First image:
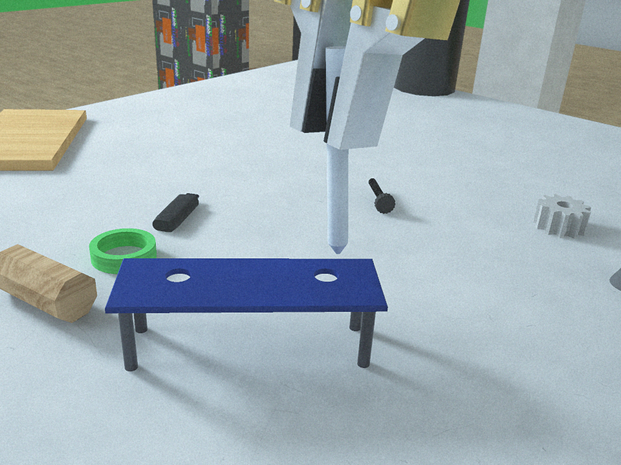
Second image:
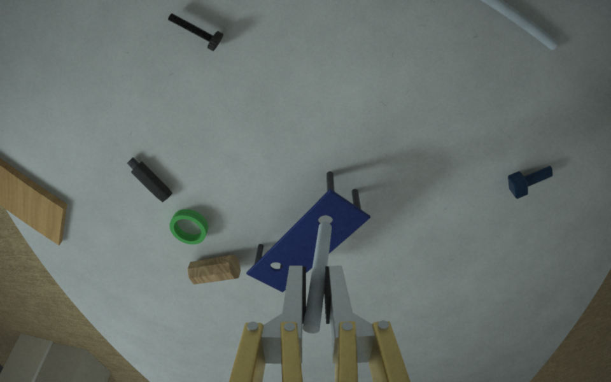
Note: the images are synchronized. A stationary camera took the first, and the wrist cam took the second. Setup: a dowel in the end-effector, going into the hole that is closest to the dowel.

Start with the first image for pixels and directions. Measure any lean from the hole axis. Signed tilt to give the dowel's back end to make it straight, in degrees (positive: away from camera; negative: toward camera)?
-4°
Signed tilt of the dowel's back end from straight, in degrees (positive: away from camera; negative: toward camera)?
+4°
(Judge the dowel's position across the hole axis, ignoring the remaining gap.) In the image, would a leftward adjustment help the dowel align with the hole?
Yes
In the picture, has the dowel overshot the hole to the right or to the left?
It has overshot to the right.
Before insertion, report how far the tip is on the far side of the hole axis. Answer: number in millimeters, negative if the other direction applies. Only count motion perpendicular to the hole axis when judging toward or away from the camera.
4.1
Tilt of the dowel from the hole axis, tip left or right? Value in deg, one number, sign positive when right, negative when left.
4
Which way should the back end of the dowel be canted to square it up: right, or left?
It should be canted right.
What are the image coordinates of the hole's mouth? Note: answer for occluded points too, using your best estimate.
(326, 274)
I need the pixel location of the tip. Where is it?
(338, 253)
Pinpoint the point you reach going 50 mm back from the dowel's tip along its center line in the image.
(337, 127)
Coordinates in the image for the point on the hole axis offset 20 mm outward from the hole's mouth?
(329, 229)
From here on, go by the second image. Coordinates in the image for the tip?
(325, 222)
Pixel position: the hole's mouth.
(325, 221)
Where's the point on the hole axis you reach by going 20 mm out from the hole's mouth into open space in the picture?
(325, 242)
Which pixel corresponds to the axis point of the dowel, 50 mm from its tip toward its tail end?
(317, 283)
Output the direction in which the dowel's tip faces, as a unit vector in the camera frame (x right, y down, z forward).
[0.13, -0.57, 0.81]
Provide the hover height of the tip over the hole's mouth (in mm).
7.8 mm
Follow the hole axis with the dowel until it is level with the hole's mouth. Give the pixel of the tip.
(325, 214)
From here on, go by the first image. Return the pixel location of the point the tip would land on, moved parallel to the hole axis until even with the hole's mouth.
(336, 270)
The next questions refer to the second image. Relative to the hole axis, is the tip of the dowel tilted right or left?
Right
